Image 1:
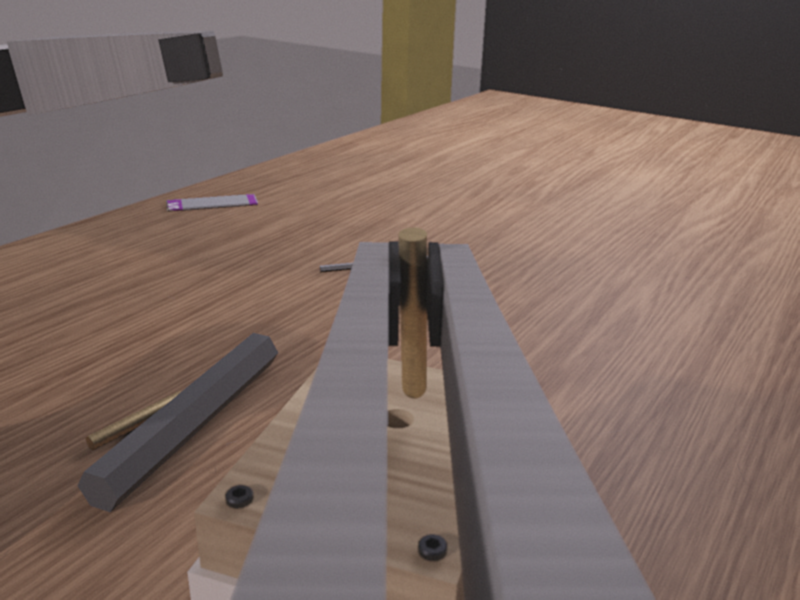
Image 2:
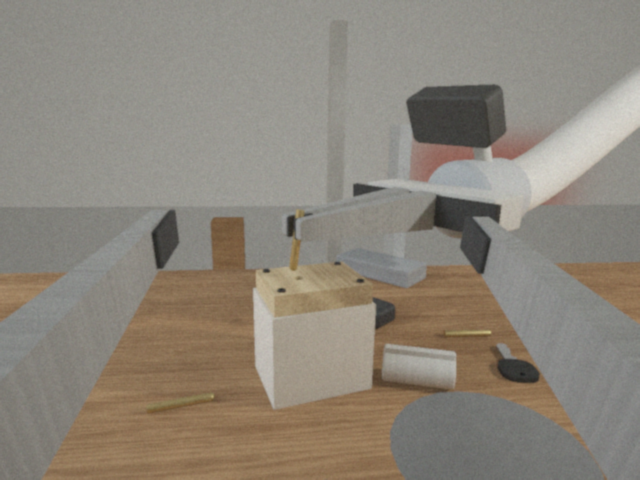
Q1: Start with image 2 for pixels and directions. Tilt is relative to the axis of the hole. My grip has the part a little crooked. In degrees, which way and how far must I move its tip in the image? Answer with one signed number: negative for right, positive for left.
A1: -7°
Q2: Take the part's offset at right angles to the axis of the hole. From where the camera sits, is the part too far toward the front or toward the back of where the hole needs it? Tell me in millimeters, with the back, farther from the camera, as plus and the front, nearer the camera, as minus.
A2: +1 mm
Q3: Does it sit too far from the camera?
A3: Yes.
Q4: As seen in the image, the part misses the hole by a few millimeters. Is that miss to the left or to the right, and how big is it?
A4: To the left, 4 mm
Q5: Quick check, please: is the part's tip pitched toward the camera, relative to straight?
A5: Yes
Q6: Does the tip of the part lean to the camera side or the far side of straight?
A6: It leans to the camera side, by 2°.
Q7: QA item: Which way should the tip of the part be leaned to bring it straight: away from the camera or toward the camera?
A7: The tip should be leaned 2° away from the camera.
